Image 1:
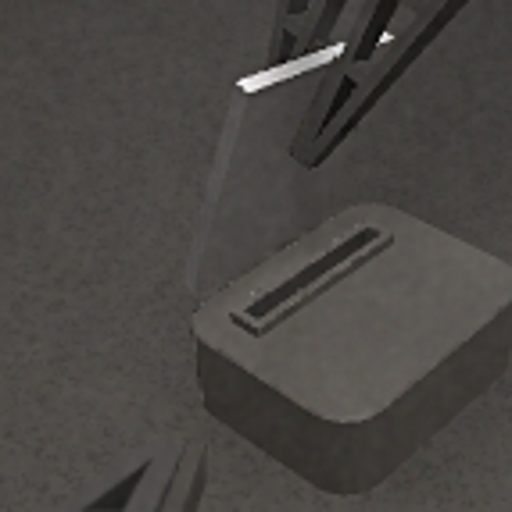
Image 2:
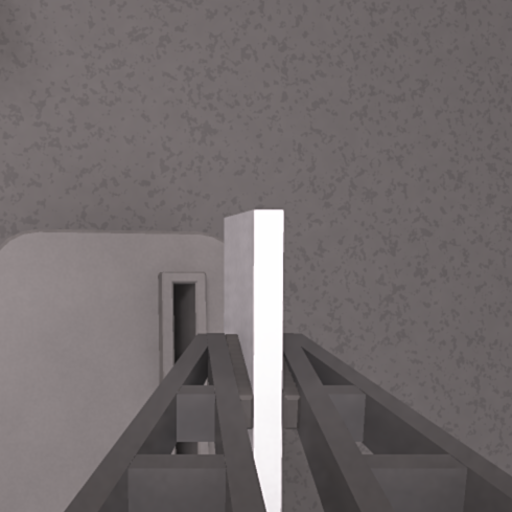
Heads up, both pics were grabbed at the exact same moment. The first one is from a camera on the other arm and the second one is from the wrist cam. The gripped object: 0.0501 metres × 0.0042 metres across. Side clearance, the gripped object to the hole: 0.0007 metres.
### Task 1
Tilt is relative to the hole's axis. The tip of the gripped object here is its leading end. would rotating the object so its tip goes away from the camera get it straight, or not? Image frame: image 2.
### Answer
no

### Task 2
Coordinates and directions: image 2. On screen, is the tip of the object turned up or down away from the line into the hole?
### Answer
up

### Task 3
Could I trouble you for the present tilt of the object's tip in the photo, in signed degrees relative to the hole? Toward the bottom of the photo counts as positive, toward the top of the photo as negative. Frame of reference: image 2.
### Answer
-9°

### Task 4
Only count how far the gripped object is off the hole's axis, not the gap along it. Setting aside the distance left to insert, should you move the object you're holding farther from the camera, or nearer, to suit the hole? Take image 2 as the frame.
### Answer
Nearer

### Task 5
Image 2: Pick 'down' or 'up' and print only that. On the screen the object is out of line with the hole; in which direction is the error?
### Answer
up

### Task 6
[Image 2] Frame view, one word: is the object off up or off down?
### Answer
up
